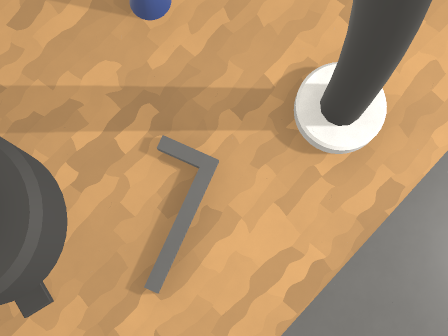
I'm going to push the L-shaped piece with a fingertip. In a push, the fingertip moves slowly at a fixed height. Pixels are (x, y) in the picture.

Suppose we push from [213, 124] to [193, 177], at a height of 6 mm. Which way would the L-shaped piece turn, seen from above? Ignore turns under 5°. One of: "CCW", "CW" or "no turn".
no turn
